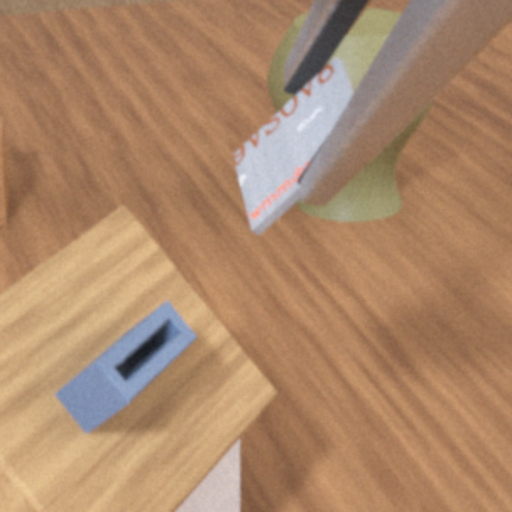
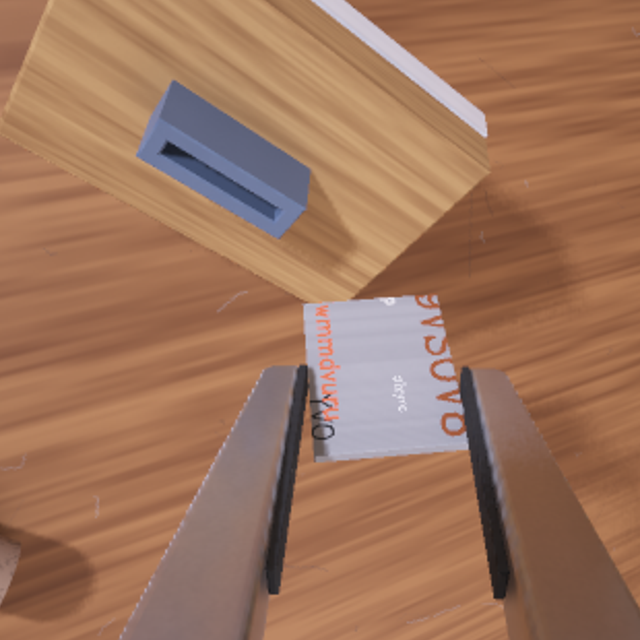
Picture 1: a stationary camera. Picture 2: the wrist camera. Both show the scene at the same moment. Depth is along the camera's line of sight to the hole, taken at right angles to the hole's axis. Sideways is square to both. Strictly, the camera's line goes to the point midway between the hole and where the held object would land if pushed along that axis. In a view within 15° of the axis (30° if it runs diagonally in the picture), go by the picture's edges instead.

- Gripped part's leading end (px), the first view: [245, 194]
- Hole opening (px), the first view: [149, 348]
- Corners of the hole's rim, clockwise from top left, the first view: [116, 368], [171, 318], [181, 330], [126, 380]
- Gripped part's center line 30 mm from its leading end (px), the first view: [345, 101]
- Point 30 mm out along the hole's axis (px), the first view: [249, 273]
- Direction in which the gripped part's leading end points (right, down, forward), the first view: [-0.61, 0.62, 0.49]
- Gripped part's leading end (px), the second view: [369, 302]
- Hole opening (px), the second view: [223, 184]
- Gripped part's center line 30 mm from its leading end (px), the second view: [390, 442]
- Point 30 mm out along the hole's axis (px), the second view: [198, 293]
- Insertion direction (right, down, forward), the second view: [0.03, -0.78, 0.62]
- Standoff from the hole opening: 24.5 mm
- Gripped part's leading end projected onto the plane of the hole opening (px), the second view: [371, 215]
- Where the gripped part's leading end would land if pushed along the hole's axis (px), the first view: [169, 255]

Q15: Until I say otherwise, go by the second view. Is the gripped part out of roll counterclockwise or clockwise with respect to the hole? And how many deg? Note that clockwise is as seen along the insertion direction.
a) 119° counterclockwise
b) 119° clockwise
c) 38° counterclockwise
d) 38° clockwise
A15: c

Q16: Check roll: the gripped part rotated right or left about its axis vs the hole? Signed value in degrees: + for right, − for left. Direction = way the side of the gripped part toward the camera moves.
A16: -38

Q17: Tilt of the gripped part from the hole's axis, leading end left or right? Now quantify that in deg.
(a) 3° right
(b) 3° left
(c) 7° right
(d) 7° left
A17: d

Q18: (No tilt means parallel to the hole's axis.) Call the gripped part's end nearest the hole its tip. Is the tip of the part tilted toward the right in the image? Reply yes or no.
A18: no

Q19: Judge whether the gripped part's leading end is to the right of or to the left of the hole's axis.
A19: Right

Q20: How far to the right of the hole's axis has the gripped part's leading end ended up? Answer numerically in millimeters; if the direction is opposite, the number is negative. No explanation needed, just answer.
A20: 29.6

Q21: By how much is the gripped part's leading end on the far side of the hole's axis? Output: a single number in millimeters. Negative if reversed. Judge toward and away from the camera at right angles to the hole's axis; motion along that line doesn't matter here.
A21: 2.2

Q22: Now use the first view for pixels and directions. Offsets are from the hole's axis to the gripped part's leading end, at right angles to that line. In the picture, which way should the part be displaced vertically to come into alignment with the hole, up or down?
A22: Down

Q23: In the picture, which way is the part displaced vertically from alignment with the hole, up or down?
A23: Up
